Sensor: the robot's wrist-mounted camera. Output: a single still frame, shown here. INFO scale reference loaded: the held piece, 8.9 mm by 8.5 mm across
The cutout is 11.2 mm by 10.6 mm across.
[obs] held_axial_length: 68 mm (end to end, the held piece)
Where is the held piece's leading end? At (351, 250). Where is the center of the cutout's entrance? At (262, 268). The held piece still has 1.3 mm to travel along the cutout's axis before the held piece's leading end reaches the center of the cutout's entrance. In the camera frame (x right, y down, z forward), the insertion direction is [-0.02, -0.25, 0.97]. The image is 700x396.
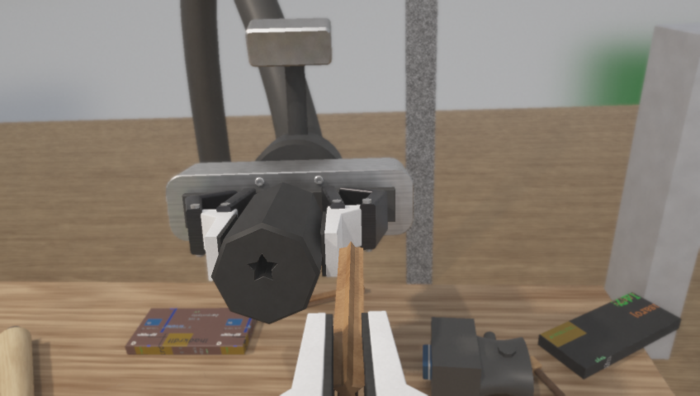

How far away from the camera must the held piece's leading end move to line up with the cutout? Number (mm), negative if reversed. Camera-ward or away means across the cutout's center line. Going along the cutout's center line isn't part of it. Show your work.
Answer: Leading end at (351, 250), cutout at (262, 268)
Gap along the axis ≈ 1.3 mm
Pushed straight in, it lands at (351, 249)
Its miss has a component of 33.1 px towards the camera
Scale that way ≈ 2.46 px/mm
Offset = 33.1 / 2.46 = 13.5 mm
So: 13.5
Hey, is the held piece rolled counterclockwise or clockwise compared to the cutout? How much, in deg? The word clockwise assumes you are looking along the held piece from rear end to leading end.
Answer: 0°
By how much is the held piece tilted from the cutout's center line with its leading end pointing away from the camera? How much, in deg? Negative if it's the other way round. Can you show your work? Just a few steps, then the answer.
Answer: Leading end at (351, 250)
50 mm back along its center line: (348, 343)
If it were straight, that would be at (355, 313)
The difference has a component of 31.8 px away from the camera
At about 3.22 px/mm, that's 31.8 / 3.22 = 9.9 mm
Its rear end leans asin(9.9 / 50) = 11° that way, so its leading end points towards the camera
So: -11
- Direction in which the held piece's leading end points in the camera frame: [0.02, -0.43, 0.90]
